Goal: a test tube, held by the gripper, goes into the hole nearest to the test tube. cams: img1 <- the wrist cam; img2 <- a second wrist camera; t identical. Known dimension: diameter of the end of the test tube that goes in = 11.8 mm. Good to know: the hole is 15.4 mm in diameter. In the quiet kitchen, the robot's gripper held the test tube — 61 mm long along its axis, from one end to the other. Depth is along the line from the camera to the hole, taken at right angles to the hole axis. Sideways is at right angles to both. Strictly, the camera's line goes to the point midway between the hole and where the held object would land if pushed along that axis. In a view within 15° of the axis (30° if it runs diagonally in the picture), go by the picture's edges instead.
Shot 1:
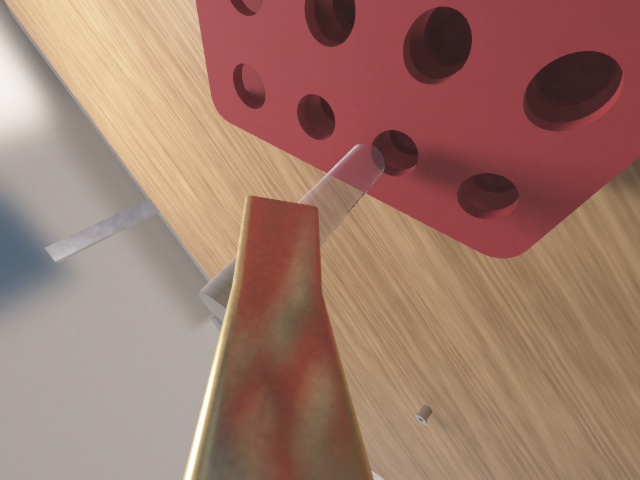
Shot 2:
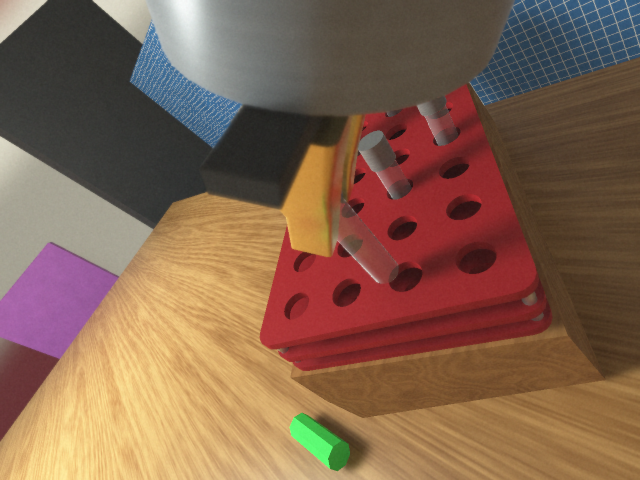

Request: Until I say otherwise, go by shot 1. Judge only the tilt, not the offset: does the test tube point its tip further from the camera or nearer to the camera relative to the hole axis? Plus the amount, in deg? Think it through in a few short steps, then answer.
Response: Tip at [368, 160]
20 mm back along its center line: [333, 197]
If it were straight, that would be at [334, 195]
The difference has a component of 2.7 px further from the camera
At about 2.56 px/mm, that's 2.7 / 2.56 = 1.1 mm
Its tail end leans asin(1.1 / 20) = 3° that way, so its tip points nearer to the camera
So: 3° nearer

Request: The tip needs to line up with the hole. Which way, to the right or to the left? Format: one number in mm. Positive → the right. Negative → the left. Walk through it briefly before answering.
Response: Tip at [368, 160], hole at [393, 154]
Gap along the axis ≈ 6.9 mm
Pushed straight in, it lands at [377, 150]
Its miss has a component of 14.7 px to the left
Scale that way ≈ 3.17 px/mm
Offset = 14.7 / 3.17 = 4.6 mm
So: 4.6

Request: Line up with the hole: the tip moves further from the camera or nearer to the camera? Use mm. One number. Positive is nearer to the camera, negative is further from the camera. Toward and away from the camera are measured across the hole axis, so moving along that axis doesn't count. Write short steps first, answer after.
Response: Shot 1: tip at [368, 160], hole at [393, 154]
Shot 2: tip at [386, 272], hole at [405, 276]
Let g be the gap along the axis, d the offset away from shot 1's camera, and s the offset to the right in shot 1
s ≈ -4.6 mm
In shot 1 it looks 5.9 mm out along the axis: 0.56 g + 0.83 d + 0.03 s = 5.9
In shot 2 it looks 5.7 mm out along the axis: 0.67 g - 0.52 d - 0.54 s = 5.7
Solving: g = 6.9 mm, d = 2.6 mm
So: 2.6
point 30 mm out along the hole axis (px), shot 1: [346, 208]
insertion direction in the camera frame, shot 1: [0.55, -0.63, 0.55]
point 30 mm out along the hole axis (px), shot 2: [372, 233]
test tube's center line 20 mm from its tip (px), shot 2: [363, 246]
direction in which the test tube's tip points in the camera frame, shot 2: [0.56, 0.57, 0.60]
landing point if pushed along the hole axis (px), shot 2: [393, 281]

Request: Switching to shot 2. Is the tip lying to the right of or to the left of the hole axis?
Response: left

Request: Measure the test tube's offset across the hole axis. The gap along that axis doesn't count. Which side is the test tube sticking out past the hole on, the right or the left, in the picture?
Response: left
